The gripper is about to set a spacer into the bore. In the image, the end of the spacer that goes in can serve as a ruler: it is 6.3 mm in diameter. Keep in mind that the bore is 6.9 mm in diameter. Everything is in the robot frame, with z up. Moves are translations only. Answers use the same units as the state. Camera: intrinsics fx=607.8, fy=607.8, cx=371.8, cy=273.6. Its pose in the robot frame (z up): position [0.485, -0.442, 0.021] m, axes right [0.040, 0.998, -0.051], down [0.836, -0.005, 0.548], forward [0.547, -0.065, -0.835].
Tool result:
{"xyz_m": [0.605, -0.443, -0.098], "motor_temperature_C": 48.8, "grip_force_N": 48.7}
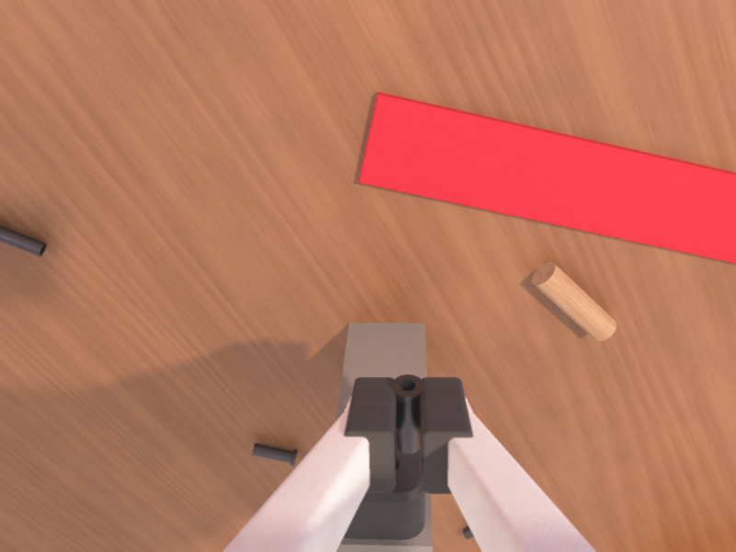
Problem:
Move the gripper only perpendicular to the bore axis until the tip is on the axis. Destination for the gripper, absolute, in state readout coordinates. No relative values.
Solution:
[0.605, -0.449, -0.102]

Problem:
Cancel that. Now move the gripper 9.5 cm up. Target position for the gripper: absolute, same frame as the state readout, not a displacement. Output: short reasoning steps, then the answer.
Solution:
Now at [0.605, -0.443, -0.098]
Move by [0.000, 0.000, 0.095]
x: 0.605 + 0.000 = 0.605
y: -0.443 + 0.000 = -0.443
z: -0.098 + 0.095 = -0.003
Answer: [0.605, -0.443, -0.003]
